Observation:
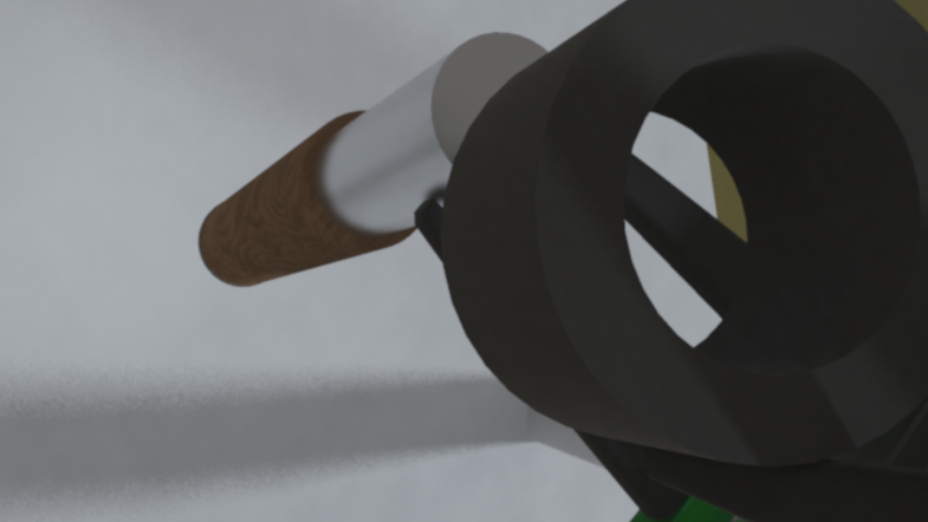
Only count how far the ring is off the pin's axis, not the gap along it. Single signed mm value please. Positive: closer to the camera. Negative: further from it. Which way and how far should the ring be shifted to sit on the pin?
-6.0
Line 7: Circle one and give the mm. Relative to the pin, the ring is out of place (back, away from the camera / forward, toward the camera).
Forward, toward the camera, 6.0 mm
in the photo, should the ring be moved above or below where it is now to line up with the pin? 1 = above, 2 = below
1
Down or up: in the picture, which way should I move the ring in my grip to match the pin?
up
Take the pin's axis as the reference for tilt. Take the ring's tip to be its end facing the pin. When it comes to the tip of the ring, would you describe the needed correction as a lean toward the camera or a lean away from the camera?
Toward
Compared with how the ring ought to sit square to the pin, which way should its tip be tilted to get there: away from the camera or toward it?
Toward it
